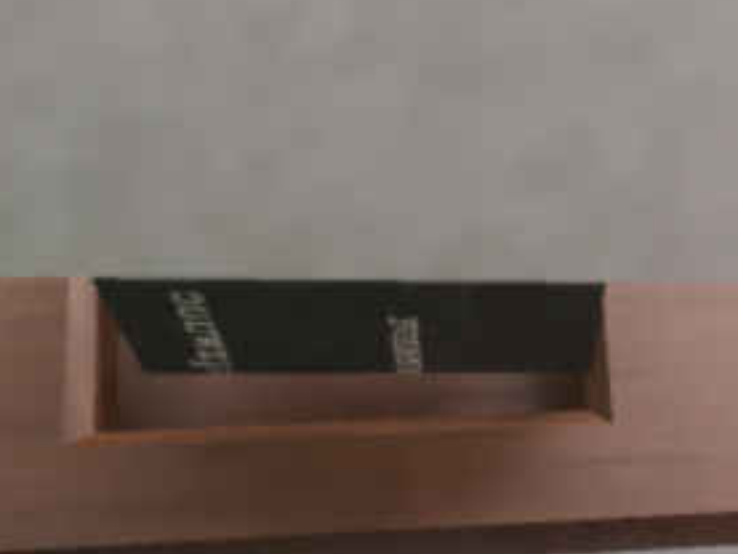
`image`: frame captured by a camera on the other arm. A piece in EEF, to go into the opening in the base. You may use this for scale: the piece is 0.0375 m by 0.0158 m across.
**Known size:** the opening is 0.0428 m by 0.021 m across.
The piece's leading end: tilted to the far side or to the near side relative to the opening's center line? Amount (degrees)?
0°
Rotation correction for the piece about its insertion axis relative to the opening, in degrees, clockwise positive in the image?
-2
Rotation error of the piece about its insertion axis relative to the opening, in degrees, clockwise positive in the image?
+2
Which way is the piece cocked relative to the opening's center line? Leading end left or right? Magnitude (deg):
0°
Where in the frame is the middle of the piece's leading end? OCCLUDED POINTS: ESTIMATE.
(373, 290)
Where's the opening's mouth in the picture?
(340, 302)
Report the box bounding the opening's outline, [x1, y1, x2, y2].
[87, 189, 588, 426]
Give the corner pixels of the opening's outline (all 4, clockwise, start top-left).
(95, 203), (573, 189), (588, 403), (87, 426)
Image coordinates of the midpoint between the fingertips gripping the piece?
(362, 242)
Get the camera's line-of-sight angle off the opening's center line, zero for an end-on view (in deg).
24°
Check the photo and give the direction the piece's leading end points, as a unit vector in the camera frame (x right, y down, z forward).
[-0.10, 0.34, 0.94]
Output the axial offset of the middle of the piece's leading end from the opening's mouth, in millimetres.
3.0 mm
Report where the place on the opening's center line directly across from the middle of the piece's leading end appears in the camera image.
(337, 289)
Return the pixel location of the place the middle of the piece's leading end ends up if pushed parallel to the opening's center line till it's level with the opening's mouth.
(375, 303)
